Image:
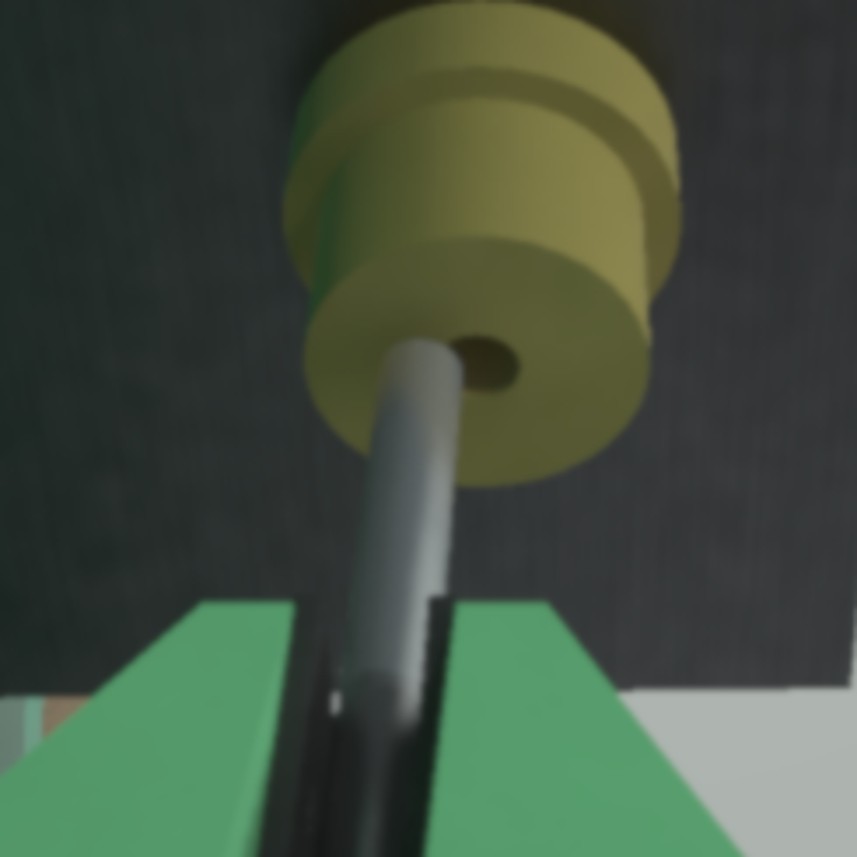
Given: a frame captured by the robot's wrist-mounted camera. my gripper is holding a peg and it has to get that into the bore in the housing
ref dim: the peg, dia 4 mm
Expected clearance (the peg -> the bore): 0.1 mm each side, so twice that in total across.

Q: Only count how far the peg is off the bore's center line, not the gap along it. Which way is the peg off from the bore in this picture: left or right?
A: left
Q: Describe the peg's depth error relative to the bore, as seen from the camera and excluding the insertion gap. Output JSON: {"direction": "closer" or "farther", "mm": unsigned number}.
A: {"direction": "closer", "mm": 1.0}
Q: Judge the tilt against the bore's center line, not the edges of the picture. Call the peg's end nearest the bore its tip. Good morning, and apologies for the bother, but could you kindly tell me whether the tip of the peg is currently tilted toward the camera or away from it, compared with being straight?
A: Away
